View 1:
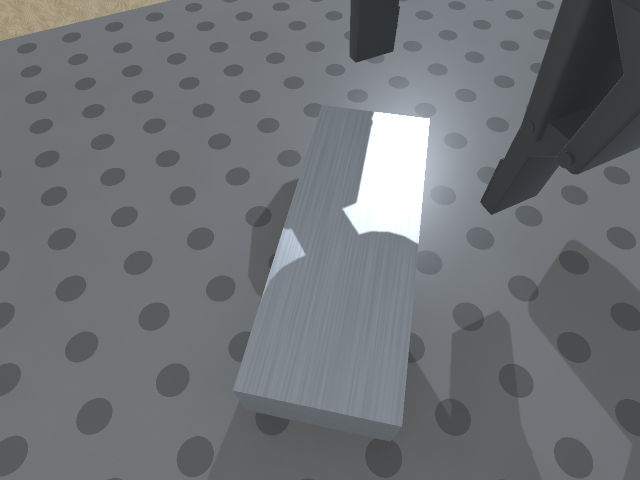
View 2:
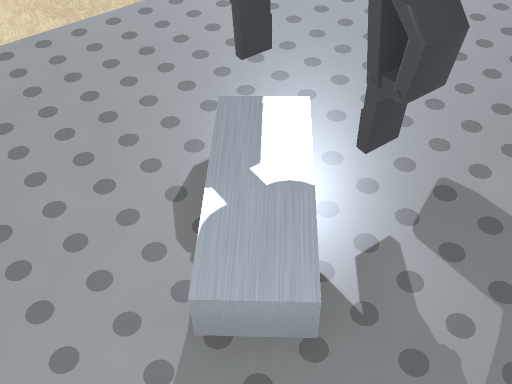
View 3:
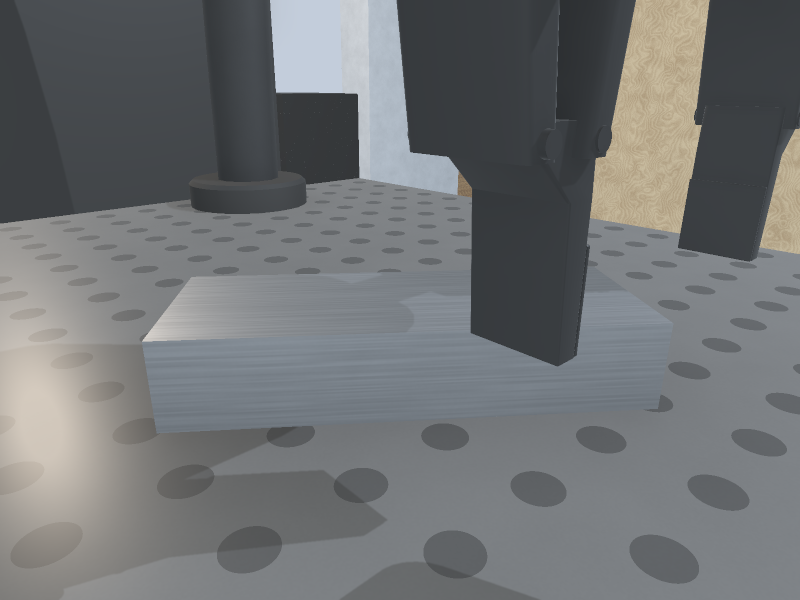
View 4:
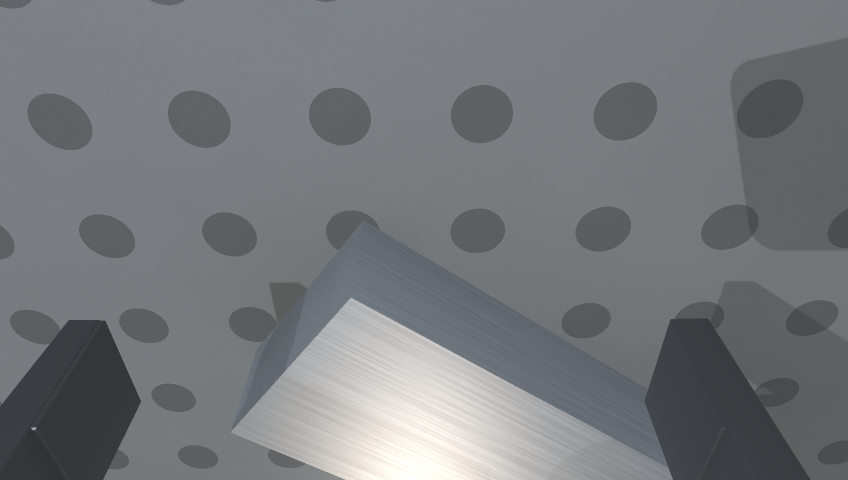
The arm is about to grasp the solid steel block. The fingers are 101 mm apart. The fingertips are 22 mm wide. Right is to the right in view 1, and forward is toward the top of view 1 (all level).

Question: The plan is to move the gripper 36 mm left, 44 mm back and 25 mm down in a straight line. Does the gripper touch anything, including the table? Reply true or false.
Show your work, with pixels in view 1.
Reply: Path of the gripper's tip: (430, 115) to (350, 228)
Height above the table: 37 mm to 12 mm
After 28 mm, a finger hits the solid steel block at (323, 105).
Answer: true
